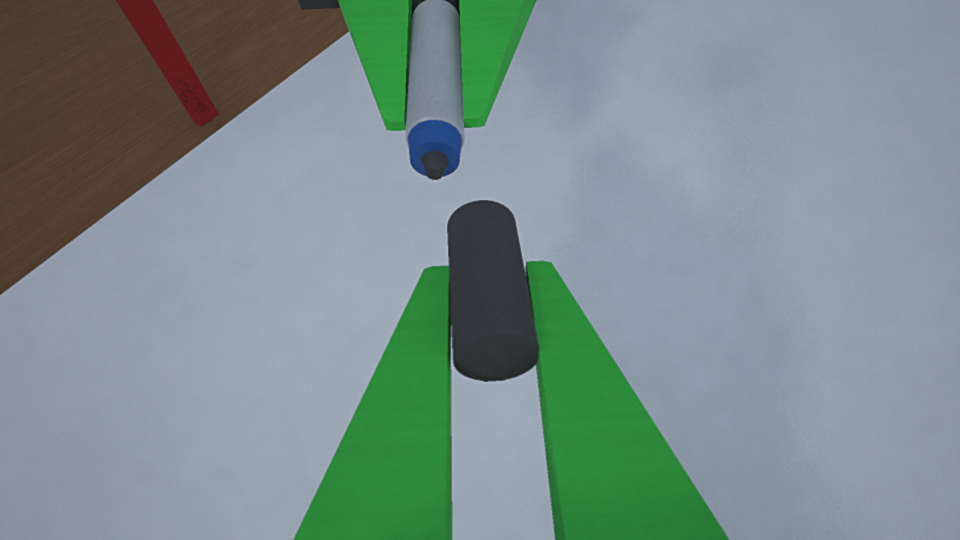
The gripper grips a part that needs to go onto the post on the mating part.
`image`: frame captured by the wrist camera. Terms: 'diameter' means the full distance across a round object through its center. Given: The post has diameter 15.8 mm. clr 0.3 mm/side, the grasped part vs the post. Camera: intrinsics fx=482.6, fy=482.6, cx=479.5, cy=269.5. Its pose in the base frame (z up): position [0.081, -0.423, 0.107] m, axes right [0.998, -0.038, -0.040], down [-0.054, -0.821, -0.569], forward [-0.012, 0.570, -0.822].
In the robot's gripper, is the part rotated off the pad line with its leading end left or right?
Left
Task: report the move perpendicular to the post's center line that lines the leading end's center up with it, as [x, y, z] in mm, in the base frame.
[-12.2, -0.3, 4.9]
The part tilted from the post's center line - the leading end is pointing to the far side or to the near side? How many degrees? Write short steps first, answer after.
If it were straight, the part would be seen about 54° from end-on
It's seen about 43° from end-on
Its rear end leans 54 - 43 = 11° to the near side, so its leading end points to the far side
So: Far side, 11°
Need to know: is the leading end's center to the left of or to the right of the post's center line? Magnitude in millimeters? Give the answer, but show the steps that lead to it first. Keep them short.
Leading end at [481, 226], post at [434, 174]
Gap along the axis ≈ 15.2 mm
Pushed straight on, it lands at [479, 183]
Its miss has a component of 44.3 px right
Scale that way ≈ 3.53 px/mm
Offset = 44.3 / 3.53 = 12.5 mm
So: Right, 12.5 mm
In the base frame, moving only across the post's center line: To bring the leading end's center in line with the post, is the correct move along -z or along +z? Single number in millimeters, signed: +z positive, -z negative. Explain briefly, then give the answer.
Move right ≈ -12.5 mm, along [1.00, 0.00, -0.06]
Move to the far side ≈ -4.1 mm, along [-0.06, 0.06, -1.00]
z: -12.5 × -0.06 + -4.1 × -1.0 = 4.8 mm
So: 4.8
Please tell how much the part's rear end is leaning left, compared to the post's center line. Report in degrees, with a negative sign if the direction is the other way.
-2
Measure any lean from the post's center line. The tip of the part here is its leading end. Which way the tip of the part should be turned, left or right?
It should be turned to the right.
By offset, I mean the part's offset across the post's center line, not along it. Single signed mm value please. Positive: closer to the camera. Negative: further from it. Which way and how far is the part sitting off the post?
-4.1
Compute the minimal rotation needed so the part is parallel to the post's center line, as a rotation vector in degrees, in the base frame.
[11, 0, -3]
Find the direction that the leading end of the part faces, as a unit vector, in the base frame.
[-0.04, 0.99, -0.13]
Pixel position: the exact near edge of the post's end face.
[434, 168]
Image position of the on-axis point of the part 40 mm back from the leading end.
[495, 351]
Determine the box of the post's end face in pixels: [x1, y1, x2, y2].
[426, 168, 443, 180]
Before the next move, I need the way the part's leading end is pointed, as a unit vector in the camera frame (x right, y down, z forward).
[-0.08, -0.74, 0.67]
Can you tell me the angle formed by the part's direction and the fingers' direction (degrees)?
4°
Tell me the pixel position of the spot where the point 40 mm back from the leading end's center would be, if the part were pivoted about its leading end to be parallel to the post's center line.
[488, 367]
